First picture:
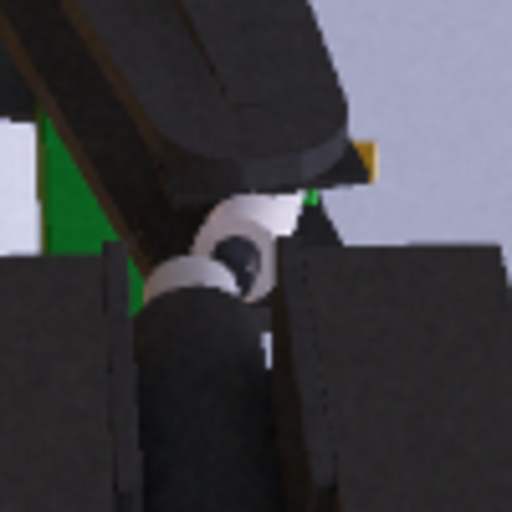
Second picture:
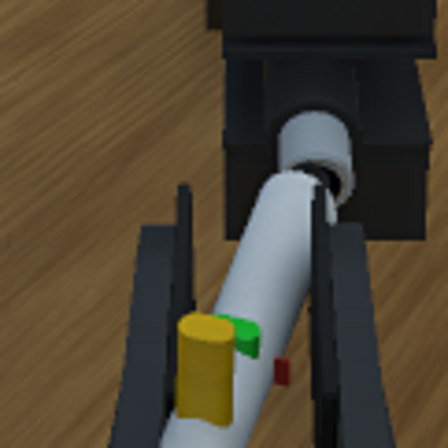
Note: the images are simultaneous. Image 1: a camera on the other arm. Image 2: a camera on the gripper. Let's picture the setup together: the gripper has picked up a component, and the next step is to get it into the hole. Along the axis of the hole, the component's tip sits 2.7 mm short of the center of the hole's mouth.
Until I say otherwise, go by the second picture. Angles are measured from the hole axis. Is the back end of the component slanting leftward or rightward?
It slants leftward.

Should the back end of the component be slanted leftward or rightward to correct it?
It should be slanted rightward.

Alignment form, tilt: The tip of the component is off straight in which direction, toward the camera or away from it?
The tip is off straight by 14° away from the camera.

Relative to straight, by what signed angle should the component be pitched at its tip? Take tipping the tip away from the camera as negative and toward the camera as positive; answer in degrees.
+14°

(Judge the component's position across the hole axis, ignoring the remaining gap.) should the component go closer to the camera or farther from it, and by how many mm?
farther from the camera, 3.1 mm

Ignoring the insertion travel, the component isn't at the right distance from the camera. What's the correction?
Move it farther from the camera.
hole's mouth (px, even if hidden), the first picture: (189, 291)
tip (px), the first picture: (227, 280)
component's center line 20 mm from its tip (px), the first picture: (262, 203)
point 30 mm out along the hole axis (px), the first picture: (171, 92)
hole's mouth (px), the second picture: (317, 185)
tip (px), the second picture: (309, 181)
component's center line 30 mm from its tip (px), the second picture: (219, 403)
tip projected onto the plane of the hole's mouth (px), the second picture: (307, 160)
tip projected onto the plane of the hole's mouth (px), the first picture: (229, 301)

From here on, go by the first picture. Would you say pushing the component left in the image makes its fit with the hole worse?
No
